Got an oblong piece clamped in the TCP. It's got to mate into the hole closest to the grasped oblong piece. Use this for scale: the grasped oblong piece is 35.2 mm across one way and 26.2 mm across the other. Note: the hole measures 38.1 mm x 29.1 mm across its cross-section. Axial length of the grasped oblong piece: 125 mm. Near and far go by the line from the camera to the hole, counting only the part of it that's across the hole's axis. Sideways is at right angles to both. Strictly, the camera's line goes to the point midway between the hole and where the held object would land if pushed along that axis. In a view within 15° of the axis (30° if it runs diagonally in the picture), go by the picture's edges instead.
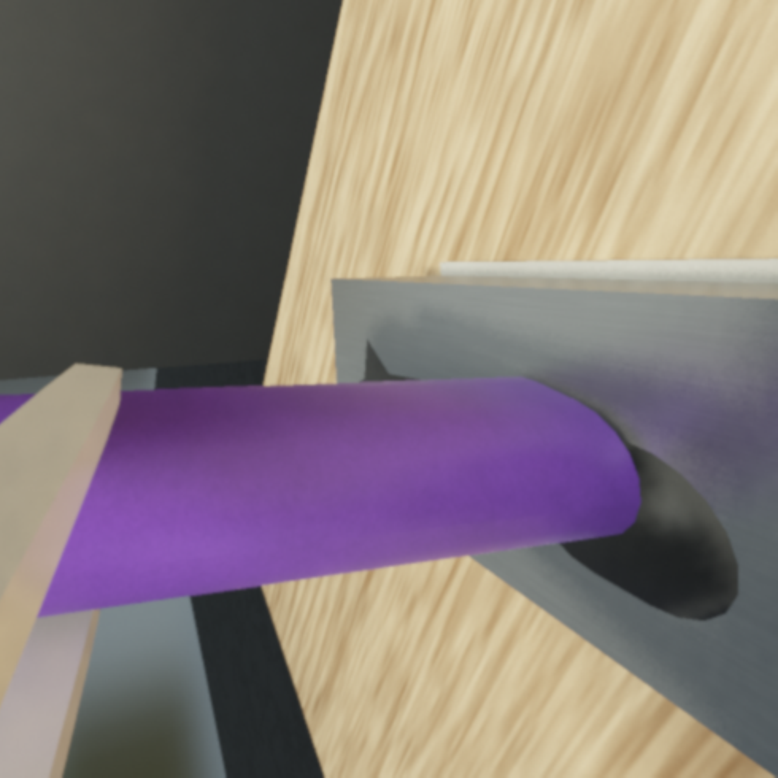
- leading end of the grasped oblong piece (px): [550, 447]
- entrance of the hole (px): [609, 508]
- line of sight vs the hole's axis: 40°
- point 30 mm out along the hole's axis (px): [495, 535]
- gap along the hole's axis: 2.2 mm
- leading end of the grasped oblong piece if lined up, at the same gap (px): [601, 510]
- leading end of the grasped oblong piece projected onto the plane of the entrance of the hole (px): [557, 446]

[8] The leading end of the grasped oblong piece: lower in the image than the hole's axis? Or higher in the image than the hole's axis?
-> higher

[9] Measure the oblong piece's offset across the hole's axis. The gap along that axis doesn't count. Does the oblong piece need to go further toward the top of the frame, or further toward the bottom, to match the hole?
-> Further toward the bottom

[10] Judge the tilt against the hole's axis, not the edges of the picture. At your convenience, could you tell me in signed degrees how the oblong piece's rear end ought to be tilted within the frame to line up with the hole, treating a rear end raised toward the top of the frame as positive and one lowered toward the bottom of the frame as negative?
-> -3°

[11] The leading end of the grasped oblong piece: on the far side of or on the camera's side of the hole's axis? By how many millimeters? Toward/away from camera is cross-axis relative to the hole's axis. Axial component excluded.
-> far side, 3.7 mm

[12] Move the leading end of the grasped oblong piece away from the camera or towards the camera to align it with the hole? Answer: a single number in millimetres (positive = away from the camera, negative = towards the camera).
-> -3.7

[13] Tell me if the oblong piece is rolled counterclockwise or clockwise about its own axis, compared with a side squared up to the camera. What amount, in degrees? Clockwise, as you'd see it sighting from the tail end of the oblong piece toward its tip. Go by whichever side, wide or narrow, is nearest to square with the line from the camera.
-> clockwise, 34°

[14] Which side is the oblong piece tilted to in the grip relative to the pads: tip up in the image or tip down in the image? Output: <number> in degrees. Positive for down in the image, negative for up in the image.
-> 0

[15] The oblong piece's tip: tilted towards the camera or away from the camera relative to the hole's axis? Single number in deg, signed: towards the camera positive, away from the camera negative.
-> 1

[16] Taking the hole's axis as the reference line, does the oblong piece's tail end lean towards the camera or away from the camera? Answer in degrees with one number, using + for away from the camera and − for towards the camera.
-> 1

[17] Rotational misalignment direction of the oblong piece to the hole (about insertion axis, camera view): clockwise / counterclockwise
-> clockwise
